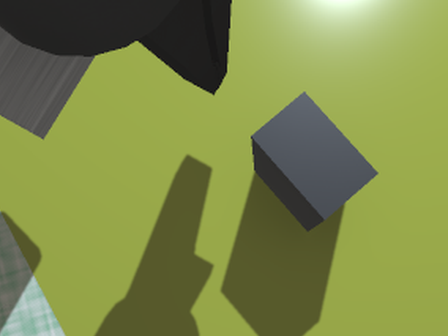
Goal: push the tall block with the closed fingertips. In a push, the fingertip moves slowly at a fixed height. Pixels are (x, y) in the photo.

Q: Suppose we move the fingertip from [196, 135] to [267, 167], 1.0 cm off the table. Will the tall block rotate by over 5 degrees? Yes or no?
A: No
